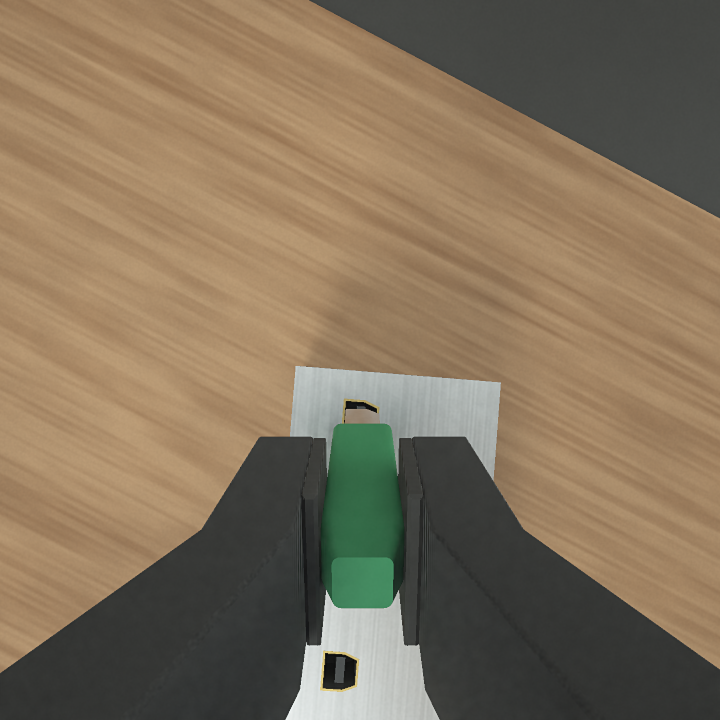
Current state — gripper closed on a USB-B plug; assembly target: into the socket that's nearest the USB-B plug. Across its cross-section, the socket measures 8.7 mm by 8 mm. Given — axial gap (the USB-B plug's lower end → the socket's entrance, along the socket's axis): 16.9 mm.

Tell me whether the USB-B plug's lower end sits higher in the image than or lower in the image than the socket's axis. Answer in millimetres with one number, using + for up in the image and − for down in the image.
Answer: 0.2
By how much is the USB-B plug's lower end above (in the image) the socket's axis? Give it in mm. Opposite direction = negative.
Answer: 0.2
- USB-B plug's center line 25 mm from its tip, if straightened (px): (366, 439)
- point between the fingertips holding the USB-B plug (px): (362, 502)
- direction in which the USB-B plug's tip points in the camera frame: [0.00, -0.27, 0.96]
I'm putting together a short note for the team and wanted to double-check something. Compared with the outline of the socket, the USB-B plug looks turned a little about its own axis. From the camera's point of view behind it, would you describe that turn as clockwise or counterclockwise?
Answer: Counterclockwise
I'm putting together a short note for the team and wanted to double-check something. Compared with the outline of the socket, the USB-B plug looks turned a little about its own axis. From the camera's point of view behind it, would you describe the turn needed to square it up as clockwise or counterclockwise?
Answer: Clockwise
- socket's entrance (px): (360, 419)
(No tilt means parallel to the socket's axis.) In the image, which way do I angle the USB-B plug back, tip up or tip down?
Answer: Tip down
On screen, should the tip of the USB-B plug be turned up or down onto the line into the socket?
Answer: down
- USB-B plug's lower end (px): (362, 425)
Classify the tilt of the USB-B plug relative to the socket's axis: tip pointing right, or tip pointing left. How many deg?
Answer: right, 1°
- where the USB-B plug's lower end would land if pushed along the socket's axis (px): (360, 418)
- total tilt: 17°
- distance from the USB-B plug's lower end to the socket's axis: 0.3 mm
